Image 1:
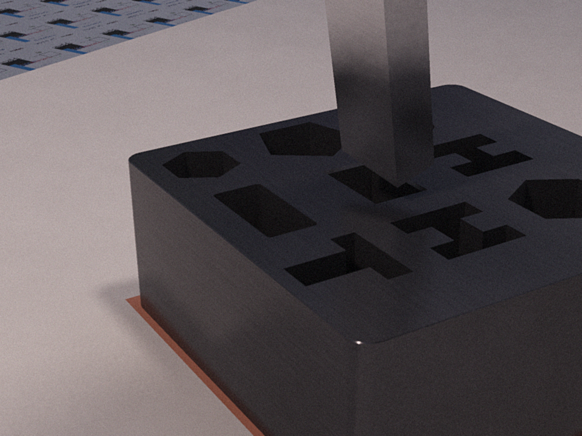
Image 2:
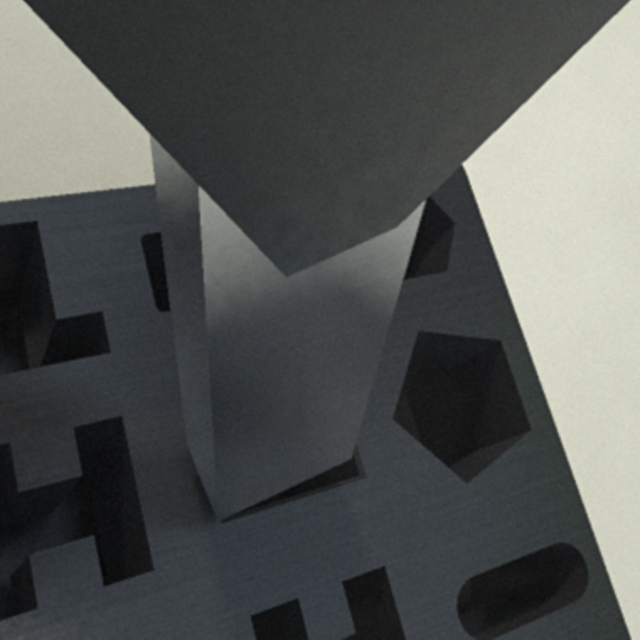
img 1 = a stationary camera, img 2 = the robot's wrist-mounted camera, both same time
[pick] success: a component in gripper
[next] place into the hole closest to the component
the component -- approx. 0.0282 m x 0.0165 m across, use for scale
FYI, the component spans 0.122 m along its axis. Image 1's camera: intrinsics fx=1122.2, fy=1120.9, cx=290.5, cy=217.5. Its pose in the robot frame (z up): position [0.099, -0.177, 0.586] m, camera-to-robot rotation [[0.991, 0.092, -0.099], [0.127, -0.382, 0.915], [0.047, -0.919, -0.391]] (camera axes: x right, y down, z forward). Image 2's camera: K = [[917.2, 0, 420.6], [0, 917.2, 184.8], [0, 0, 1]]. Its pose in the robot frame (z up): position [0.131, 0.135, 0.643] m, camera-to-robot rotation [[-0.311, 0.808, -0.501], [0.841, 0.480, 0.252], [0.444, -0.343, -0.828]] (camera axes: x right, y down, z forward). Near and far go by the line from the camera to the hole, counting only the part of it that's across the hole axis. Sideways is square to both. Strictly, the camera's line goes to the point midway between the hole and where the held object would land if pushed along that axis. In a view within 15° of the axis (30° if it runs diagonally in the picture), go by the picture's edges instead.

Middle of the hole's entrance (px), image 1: [374, 180]
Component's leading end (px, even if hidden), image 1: [387, 159]
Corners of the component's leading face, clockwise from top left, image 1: [347, 152], [378, 133], [429, 167], [397, 187]
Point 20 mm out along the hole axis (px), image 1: [375, 126]
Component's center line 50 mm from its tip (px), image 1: [377, 35]
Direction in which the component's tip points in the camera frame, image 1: [0.12, 0.73, 0.67]
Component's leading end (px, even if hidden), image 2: [269, 453]
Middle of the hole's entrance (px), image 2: [284, 449]
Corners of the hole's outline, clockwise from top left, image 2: [202, 423], [337, 389], [361, 474], [224, 517]
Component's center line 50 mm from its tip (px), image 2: [278, 343]
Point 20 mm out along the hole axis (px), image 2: [314, 431]
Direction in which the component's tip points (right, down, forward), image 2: [-0.16, 0.58, 0.80]
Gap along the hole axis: 10 mm
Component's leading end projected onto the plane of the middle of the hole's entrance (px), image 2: [256, 462]
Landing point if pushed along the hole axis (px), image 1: [387, 186]
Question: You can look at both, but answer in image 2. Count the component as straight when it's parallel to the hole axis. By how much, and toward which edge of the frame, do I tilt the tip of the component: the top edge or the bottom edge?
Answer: 16° toward the top edge
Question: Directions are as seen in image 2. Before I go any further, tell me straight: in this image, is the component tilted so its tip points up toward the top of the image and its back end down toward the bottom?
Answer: No
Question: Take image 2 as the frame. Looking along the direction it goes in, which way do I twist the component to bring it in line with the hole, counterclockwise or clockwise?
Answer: Twist it 6° clockwise.
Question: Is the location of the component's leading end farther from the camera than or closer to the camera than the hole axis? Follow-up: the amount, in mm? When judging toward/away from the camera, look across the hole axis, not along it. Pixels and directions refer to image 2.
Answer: Closer, 6 mm
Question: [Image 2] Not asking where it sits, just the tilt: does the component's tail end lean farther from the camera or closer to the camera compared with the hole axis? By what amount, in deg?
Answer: Closer, 8 degrees
